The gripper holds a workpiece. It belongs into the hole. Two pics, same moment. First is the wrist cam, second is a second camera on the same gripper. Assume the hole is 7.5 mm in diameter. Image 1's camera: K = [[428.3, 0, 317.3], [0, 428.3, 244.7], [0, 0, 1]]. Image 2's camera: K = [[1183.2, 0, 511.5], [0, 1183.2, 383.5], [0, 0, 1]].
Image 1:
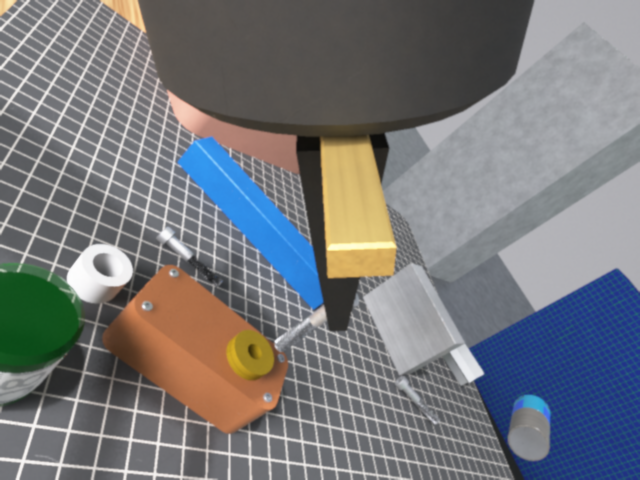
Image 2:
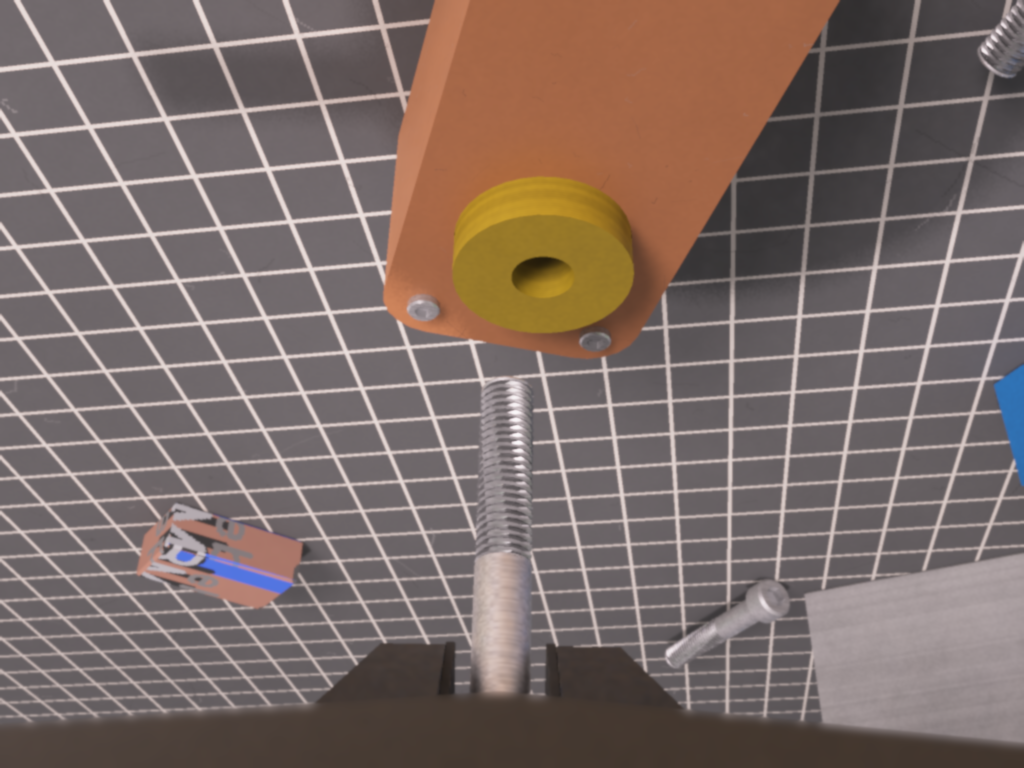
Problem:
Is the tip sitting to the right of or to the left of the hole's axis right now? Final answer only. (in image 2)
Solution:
left
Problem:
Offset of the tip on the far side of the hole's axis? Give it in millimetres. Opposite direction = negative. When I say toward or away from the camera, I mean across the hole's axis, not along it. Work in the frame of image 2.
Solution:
+2
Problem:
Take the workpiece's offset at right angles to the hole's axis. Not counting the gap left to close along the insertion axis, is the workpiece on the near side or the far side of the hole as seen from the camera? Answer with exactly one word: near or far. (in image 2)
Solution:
far
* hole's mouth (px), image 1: (254, 351)
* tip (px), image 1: (279, 345)
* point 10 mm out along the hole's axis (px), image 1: (269, 341)
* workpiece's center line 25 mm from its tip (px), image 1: (320, 316)
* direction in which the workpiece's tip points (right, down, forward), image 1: [-0.68, 0.57, 0.47]
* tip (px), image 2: (507, 390)
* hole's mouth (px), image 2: (542, 277)
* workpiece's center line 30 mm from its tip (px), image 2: (501, 642)
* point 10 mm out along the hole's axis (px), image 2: (543, 345)
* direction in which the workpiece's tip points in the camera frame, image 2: [0.02, -0.82, 0.58]
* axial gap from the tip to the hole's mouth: 15 mm
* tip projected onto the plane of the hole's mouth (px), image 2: (509, 289)
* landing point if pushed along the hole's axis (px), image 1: (258, 361)
